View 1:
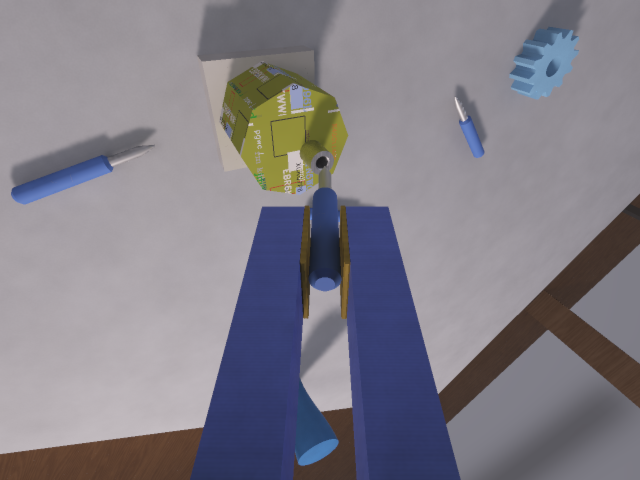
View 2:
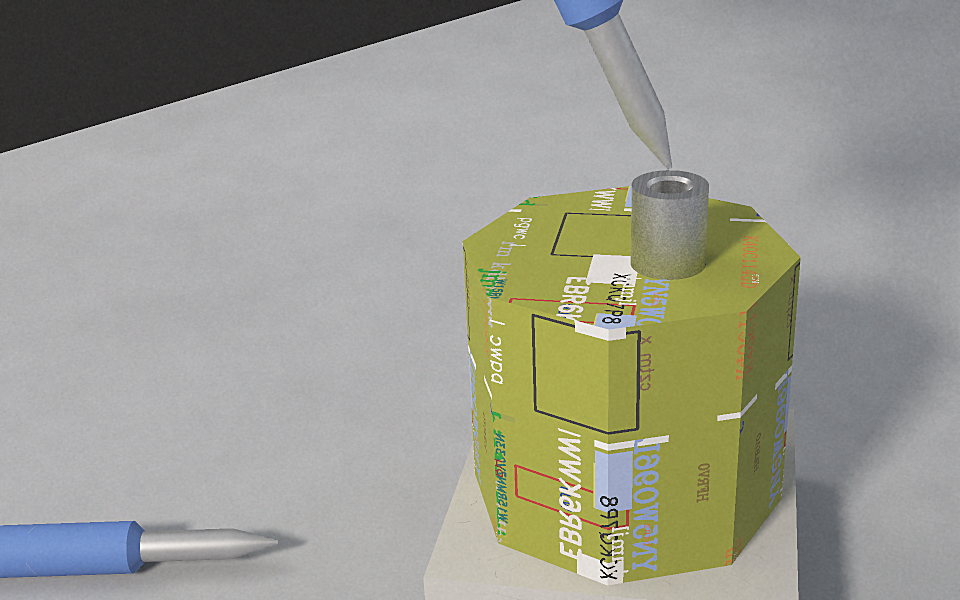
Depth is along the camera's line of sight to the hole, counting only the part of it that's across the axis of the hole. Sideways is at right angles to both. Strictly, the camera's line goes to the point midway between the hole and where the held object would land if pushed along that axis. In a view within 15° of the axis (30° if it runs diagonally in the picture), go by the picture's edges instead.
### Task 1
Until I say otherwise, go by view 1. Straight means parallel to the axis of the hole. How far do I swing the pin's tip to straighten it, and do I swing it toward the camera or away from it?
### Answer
17°, toward the camera
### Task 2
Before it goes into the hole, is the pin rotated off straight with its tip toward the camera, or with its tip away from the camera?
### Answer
It's rotated with its tip away from the camera.
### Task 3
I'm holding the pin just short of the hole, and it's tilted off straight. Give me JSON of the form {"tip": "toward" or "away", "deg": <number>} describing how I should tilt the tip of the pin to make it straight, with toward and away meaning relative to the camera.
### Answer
{"tip": "toward", "deg": 17}
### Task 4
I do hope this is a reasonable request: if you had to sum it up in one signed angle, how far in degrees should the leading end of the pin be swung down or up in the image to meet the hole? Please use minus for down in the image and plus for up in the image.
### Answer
-19°
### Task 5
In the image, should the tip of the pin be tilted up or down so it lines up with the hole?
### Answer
down
